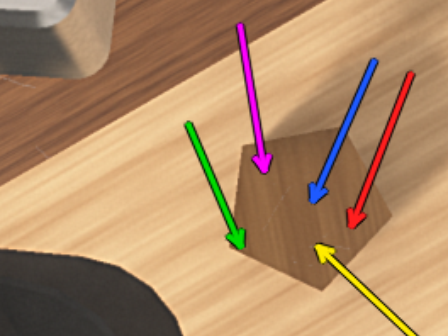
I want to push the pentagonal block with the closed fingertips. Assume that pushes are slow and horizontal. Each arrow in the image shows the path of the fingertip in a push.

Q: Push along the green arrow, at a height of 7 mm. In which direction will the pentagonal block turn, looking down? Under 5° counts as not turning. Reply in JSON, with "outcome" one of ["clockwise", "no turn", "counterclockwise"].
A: {"outcome": "counterclockwise"}
